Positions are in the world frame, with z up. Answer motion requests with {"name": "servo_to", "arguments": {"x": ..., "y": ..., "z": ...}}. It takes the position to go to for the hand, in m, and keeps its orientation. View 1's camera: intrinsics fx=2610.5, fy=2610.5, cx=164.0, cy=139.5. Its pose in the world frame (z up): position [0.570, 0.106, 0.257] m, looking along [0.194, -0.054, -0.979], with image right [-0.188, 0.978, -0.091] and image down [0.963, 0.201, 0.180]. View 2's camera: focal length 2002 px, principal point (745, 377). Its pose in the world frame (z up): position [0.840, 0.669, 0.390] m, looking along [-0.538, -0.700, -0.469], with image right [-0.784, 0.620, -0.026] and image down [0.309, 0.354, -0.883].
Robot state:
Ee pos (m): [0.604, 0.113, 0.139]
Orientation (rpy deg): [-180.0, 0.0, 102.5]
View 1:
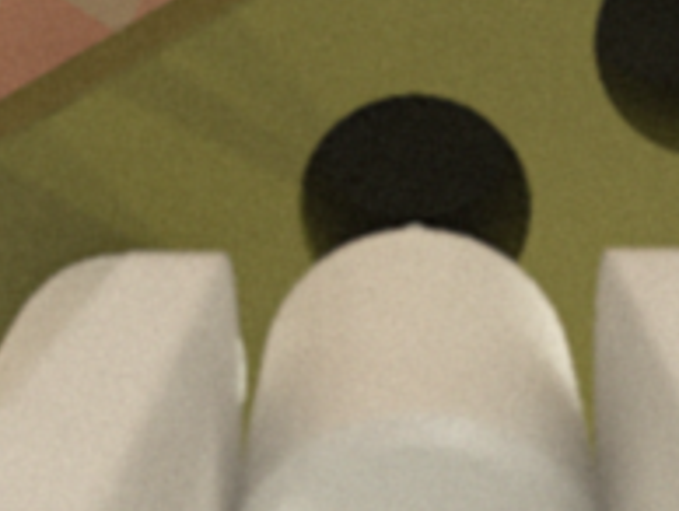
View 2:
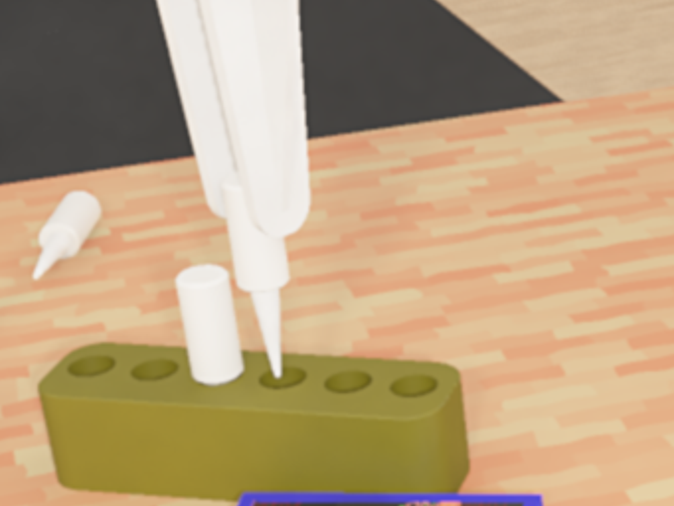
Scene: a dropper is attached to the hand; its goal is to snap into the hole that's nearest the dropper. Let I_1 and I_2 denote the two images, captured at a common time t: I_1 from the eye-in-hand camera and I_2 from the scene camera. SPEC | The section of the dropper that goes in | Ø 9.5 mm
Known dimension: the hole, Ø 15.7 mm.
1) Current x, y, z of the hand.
[0.604, 0.113, 0.139]
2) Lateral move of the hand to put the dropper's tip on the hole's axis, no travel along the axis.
{"name": "servo_to", "arguments": {"x": 0.602, "y": 0.113, "z": 0.139}}
